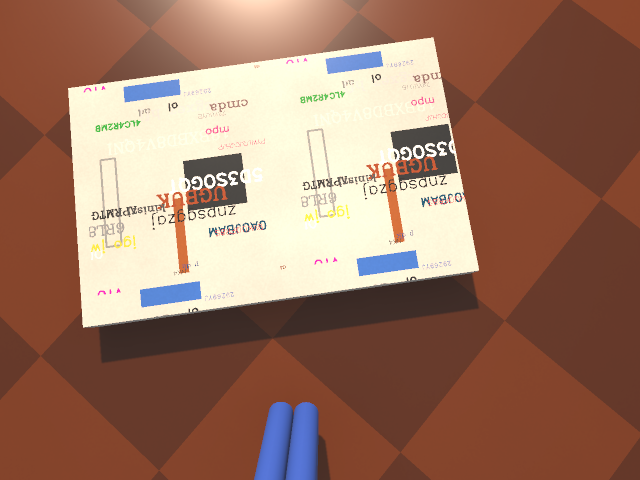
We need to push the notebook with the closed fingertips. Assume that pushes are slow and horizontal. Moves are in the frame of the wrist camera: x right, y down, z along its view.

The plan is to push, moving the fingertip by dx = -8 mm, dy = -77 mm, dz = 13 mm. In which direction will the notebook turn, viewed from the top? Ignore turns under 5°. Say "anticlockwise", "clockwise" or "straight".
straight

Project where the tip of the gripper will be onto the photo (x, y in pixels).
[273, 193]
